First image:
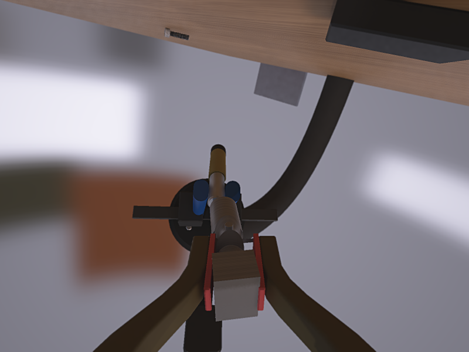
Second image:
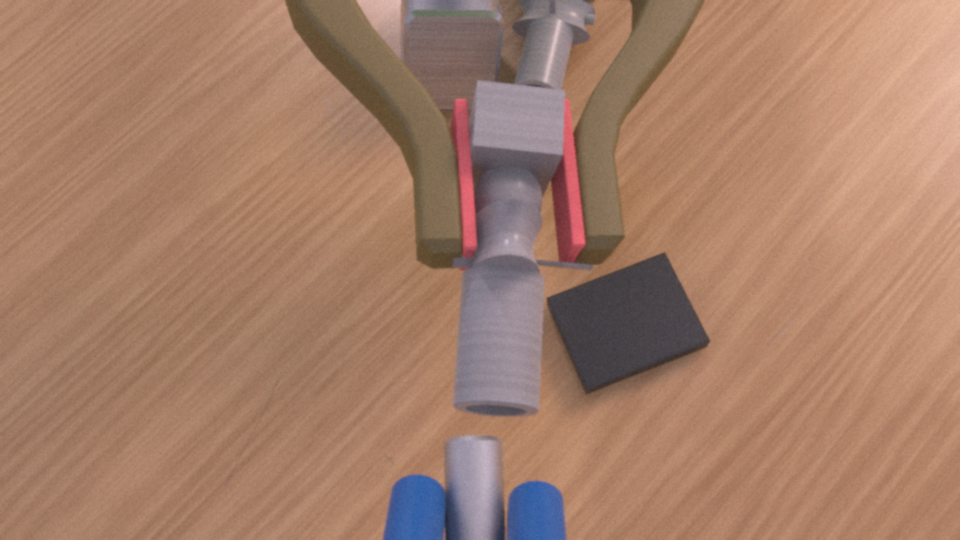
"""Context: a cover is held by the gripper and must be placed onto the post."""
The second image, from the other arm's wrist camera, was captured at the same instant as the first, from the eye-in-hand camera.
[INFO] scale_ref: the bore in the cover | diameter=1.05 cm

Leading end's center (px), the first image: [223, 207]
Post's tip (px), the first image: [216, 203]
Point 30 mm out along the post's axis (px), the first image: [214, 241]
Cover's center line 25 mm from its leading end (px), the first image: [227, 239]
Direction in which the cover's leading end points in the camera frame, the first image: [-0.13, -0.47, 0.87]
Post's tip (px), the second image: [473, 437]
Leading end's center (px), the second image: [495, 410]
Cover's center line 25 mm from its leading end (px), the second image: [503, 270]
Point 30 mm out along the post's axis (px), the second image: [469, 265]
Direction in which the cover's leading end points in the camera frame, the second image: [-0.06, 0.95, -0.32]
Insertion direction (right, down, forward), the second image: [0.02, 0.96, -0.29]
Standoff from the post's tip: 5 mm
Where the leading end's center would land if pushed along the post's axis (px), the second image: [496, 438]
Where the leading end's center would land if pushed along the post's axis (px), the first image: [223, 202]
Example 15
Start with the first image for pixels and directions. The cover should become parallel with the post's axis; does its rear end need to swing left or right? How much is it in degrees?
5° left
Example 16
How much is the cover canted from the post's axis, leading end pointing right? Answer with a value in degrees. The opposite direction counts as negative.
-5
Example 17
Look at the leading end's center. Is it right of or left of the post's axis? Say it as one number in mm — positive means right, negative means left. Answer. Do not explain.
+4
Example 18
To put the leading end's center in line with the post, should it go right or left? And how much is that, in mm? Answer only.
4 mm left
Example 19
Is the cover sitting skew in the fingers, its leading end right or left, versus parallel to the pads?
Left
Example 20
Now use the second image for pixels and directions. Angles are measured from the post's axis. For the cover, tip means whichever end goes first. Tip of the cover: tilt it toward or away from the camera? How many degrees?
Away, 2°
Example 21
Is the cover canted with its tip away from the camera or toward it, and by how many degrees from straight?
Tip toward the camera, 2°
